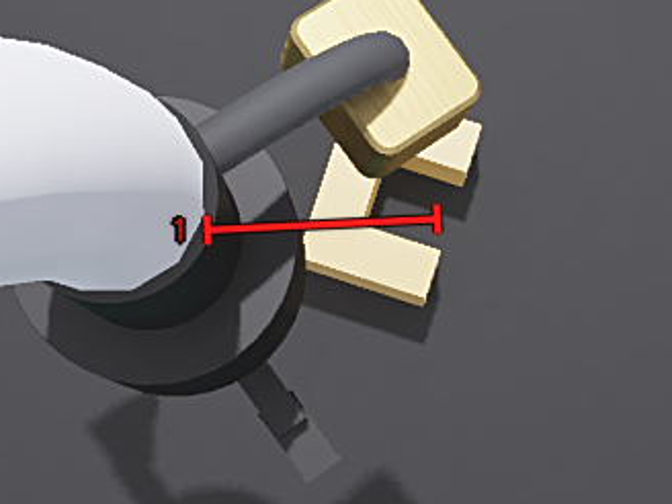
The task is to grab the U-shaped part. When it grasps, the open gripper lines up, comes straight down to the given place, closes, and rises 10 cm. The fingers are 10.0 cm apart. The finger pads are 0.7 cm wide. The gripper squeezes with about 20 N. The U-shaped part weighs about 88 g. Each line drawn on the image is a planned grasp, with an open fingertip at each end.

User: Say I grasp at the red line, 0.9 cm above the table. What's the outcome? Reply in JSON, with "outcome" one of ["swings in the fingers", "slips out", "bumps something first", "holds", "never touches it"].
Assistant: {"outcome": "holds"}
